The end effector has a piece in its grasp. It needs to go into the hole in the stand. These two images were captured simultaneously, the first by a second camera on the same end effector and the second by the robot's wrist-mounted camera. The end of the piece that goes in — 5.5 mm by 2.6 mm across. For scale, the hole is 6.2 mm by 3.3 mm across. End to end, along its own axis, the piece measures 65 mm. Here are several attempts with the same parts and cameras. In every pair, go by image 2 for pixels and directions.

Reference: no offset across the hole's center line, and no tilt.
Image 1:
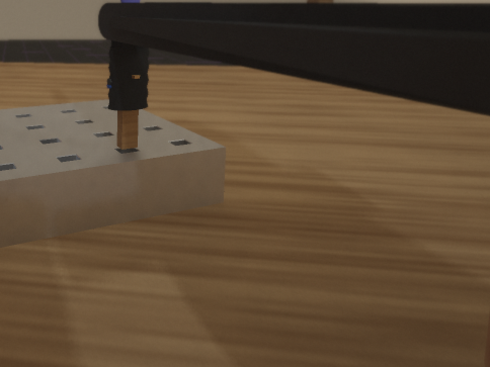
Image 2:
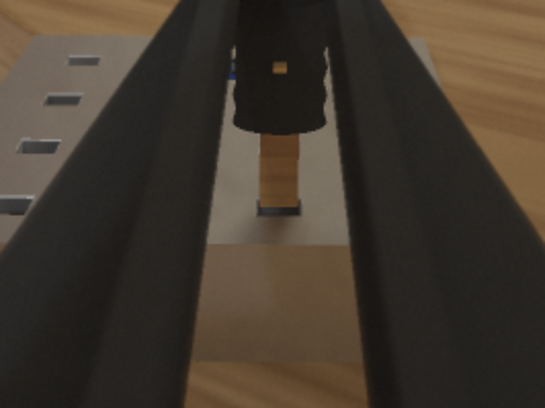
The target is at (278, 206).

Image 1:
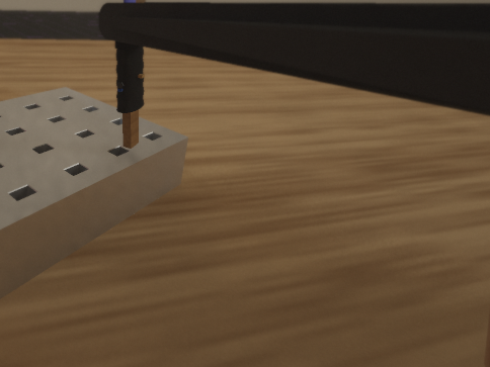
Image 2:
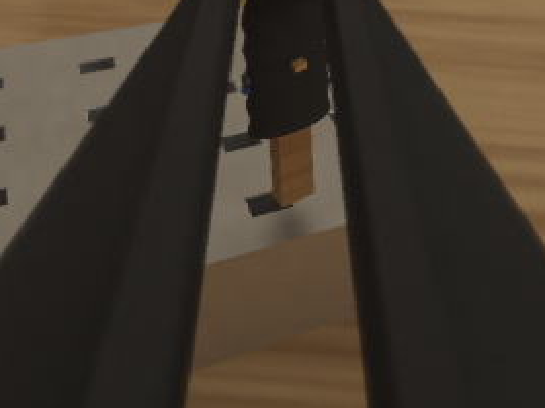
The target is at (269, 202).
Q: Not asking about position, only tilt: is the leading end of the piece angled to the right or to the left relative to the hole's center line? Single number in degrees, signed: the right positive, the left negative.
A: 6
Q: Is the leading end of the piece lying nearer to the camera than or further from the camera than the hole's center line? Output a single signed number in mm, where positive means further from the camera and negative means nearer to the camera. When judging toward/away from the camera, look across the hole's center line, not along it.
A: -0.8
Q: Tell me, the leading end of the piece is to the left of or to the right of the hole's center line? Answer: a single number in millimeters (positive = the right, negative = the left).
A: 3.5
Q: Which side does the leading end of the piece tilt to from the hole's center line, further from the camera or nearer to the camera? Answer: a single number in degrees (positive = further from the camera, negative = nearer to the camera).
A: -4
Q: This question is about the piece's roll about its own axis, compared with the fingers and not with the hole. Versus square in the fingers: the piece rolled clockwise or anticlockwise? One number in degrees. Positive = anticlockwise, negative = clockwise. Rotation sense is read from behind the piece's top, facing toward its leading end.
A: 30
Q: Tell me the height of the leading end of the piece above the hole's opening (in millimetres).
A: 2.2 mm

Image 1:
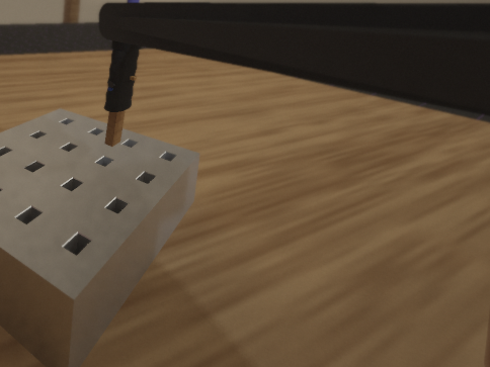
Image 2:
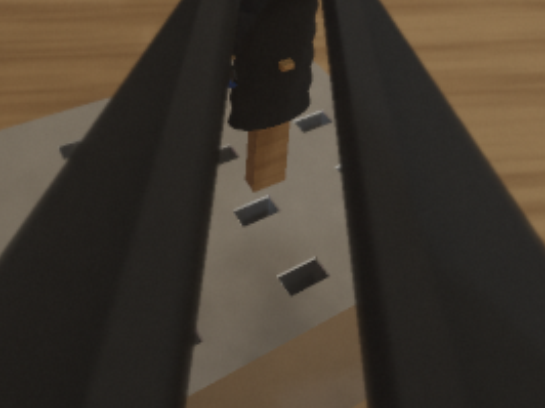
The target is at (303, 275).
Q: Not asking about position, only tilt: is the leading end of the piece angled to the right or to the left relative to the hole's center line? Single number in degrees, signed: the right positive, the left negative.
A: -1
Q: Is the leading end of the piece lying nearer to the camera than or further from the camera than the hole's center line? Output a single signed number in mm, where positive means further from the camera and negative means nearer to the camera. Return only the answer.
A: 9.2
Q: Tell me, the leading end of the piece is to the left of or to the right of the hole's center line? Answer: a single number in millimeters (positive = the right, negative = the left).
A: -6.3
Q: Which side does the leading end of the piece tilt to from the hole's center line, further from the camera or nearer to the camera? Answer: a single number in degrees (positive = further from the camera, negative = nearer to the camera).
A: 3
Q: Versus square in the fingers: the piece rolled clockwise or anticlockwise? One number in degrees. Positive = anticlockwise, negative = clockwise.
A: 30
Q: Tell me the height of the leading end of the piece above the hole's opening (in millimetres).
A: 6.8 mm

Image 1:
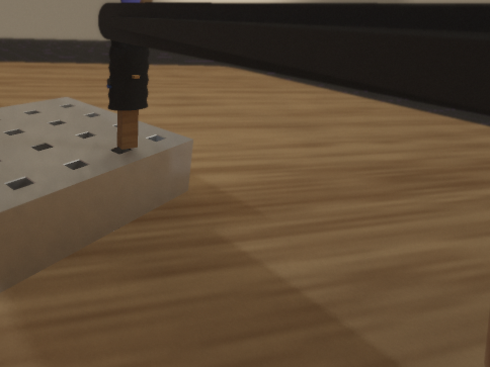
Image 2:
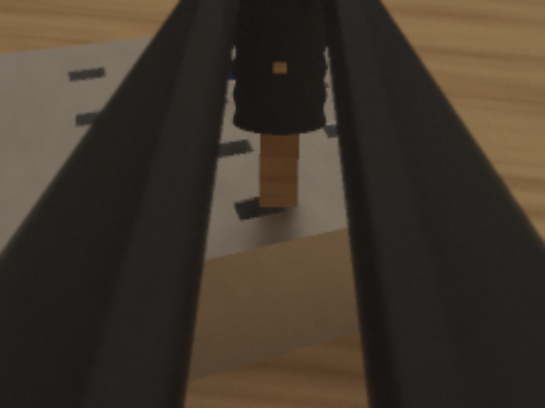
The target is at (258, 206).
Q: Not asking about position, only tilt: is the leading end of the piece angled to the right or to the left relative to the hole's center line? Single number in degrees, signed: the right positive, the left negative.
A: 4
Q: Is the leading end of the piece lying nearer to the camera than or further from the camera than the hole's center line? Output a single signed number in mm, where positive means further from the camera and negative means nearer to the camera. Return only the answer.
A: 1.0
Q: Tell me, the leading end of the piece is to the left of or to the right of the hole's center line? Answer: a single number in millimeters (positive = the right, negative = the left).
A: 2.8
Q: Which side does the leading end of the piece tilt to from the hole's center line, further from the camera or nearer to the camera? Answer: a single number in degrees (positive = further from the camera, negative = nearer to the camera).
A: -1
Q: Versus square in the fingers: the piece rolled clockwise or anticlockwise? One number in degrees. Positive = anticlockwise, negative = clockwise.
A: 0
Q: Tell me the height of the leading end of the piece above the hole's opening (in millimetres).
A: 0.3 mm

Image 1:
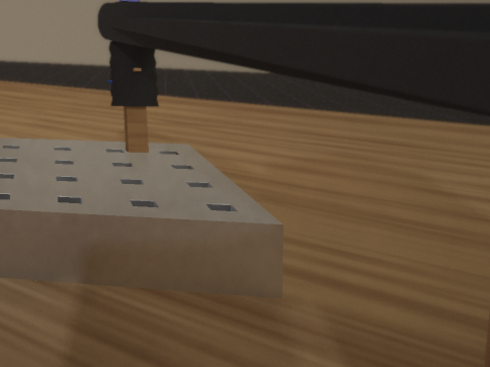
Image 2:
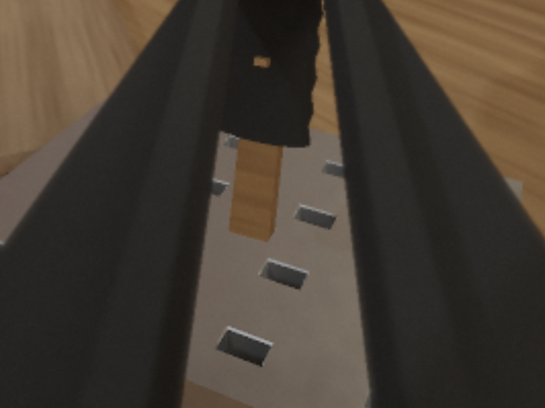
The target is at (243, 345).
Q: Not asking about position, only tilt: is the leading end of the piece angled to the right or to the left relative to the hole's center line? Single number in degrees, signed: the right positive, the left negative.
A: -5
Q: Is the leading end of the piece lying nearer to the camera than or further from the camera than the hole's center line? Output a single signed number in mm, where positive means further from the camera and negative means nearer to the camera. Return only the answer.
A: 3.6
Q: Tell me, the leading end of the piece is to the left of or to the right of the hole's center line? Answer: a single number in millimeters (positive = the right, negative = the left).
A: 0.6
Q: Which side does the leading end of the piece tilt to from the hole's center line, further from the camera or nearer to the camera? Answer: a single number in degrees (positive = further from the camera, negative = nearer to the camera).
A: -11
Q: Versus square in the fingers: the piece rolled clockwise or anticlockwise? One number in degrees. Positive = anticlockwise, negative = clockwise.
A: -17
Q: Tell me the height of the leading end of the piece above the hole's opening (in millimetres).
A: 12.4 mm

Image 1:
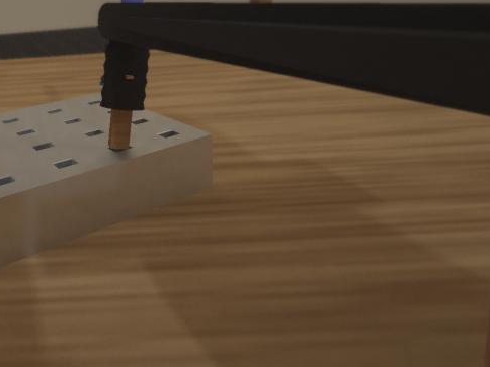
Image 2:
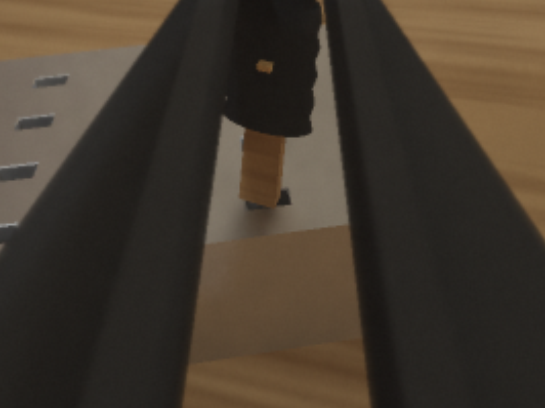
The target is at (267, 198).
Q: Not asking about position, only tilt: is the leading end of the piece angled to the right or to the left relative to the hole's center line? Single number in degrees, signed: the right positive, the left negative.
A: -8
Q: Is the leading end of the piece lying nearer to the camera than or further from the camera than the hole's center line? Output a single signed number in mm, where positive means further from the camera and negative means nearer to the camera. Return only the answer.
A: -0.4
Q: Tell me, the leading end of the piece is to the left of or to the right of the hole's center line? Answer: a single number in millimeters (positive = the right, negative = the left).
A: -1.1
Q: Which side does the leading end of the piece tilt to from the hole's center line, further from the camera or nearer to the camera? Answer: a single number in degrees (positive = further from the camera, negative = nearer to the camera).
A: 1
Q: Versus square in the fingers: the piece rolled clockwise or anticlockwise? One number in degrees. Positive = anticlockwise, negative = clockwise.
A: -16
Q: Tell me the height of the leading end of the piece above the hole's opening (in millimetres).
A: 0.6 mm
